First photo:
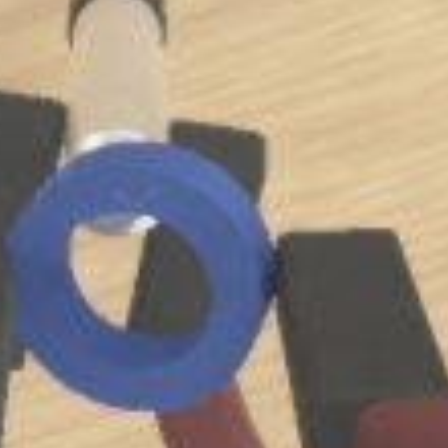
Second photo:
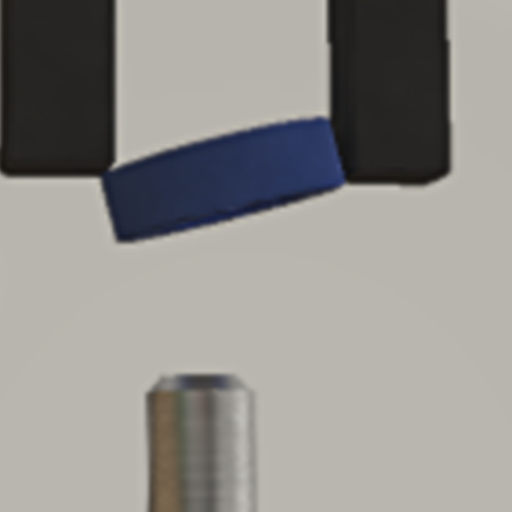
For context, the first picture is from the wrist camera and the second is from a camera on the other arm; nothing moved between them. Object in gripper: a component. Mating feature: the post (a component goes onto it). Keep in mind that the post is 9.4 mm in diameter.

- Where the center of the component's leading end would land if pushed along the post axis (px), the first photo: [146, 204]
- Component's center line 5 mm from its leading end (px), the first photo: [133, 287]
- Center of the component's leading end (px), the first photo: [149, 261]
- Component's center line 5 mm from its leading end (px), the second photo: [216, 157]
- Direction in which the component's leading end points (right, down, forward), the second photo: [0.25, 0.96, 0.13]
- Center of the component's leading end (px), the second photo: [231, 215]
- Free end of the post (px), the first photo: [116, 188]
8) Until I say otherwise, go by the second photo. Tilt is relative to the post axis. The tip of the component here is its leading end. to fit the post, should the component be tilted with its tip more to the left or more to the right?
left
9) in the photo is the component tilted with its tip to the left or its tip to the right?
right
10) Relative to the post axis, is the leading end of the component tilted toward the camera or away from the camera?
Away
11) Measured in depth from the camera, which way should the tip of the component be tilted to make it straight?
Toward the camera
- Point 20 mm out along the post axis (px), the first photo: [115, 275]
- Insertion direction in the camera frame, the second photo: [0.01, 1.00, 0.03]
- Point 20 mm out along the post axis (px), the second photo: [197, 141]
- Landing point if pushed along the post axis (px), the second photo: [233, 375]
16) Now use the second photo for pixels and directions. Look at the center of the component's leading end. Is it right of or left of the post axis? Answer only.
Right
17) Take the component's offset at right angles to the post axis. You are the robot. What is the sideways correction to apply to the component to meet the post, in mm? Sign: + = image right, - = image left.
-3 mm
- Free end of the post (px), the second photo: [200, 376]
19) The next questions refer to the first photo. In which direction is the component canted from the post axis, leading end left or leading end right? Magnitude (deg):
15 degrees right
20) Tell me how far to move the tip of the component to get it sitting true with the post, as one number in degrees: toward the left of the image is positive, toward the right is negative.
15°
